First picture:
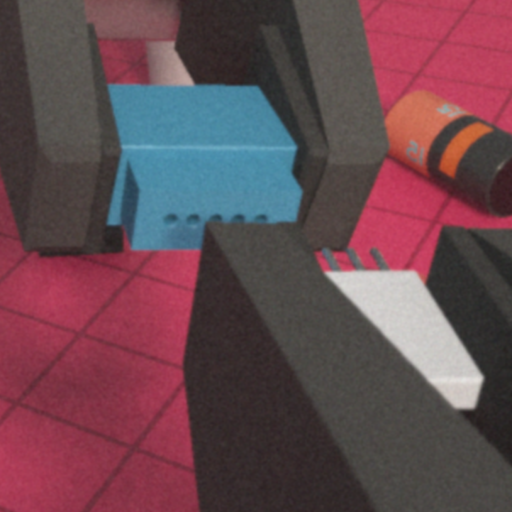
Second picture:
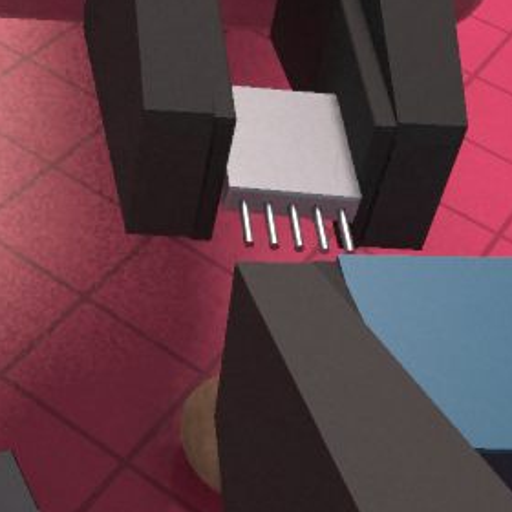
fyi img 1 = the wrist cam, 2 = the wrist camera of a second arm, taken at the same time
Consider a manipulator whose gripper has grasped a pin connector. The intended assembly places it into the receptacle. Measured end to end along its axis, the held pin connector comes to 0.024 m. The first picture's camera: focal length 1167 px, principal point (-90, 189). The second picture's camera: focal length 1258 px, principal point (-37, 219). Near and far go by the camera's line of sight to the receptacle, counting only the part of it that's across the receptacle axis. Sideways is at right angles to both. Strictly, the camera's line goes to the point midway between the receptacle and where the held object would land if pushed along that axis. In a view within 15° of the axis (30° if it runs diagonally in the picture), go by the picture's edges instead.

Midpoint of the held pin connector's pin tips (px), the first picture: (326, 251)
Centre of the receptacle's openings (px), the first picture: (215, 221)
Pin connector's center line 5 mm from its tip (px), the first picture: (340, 277)
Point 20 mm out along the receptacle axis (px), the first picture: (267, 330)
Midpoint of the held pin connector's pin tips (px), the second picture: (299, 248)
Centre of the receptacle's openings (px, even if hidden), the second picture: (422, 285)
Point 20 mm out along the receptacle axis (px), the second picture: (376, 153)
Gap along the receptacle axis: 5 mm
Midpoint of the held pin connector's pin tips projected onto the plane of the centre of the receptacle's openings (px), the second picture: (309, 286)
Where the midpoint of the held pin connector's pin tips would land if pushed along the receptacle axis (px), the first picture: (310, 225)
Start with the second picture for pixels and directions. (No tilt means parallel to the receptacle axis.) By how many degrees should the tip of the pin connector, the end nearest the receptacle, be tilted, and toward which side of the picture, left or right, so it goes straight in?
2.9° to the right
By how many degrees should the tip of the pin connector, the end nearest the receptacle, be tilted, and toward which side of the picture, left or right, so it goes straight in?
2.9° to the right
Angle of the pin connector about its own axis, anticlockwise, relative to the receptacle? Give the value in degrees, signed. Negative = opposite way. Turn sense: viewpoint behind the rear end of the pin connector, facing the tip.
3.0
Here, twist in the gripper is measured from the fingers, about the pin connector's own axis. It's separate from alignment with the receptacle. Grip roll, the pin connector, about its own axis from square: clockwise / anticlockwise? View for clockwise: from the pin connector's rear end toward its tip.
Anticlockwise
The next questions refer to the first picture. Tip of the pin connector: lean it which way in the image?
Left
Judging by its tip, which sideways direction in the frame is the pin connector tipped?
Right
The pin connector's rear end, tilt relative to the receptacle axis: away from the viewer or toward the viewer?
Toward
